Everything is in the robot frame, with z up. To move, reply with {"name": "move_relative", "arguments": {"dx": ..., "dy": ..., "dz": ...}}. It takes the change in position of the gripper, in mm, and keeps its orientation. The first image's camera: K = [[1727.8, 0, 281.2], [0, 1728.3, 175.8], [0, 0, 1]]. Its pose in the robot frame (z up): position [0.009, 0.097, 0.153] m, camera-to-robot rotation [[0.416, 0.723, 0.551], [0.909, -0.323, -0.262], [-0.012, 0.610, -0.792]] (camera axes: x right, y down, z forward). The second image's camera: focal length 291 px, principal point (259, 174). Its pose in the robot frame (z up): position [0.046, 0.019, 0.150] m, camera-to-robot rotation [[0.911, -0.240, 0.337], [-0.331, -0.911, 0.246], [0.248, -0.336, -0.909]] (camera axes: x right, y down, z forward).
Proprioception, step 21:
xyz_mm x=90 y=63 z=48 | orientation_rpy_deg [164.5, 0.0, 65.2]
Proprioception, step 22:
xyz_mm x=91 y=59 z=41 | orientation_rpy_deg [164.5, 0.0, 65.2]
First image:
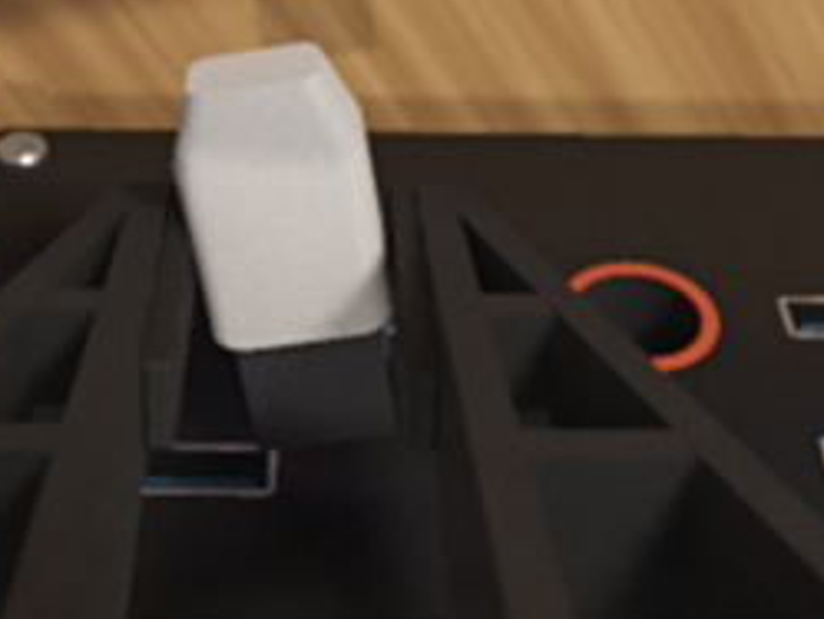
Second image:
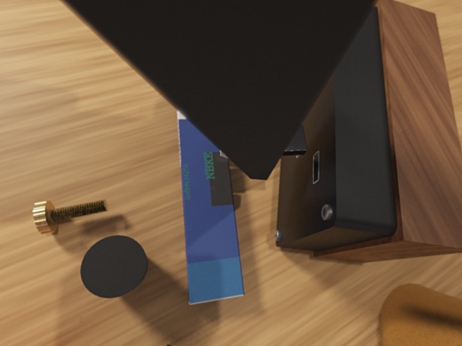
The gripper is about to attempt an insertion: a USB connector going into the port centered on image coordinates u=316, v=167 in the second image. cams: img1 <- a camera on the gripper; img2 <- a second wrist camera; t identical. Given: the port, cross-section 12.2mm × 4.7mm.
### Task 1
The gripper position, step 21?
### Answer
x=90 y=63 z=48
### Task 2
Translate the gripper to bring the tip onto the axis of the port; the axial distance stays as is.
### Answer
{"name": "move_relative", "arguments": {"dx": -5, "dy": -10, "dz": -1}}
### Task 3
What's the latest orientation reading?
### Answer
[164.5, 0.0, 65.2]
